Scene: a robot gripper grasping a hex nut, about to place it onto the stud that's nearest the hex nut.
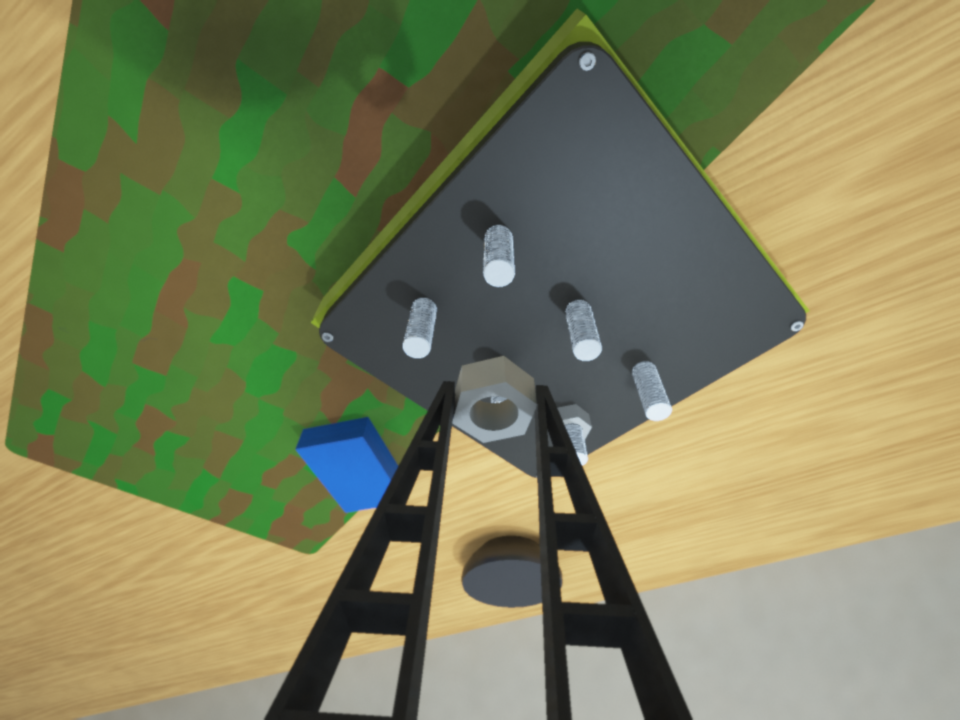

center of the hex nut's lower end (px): (492, 386)
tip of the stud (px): (499, 273)
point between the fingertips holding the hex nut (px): (494, 391)
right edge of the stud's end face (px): (514, 273)
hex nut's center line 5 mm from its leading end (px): (493, 402)
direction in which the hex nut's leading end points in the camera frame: [-0.01, -0.64, 0.77]
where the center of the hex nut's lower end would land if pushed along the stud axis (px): (493, 265)
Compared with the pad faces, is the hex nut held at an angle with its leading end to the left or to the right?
left
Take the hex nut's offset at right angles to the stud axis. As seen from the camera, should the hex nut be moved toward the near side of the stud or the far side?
far
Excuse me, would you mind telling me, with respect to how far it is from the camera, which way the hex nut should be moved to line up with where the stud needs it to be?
Farther from the camera
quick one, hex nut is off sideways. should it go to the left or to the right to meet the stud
to the right
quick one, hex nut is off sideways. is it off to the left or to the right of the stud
to the left
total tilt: 2 deg
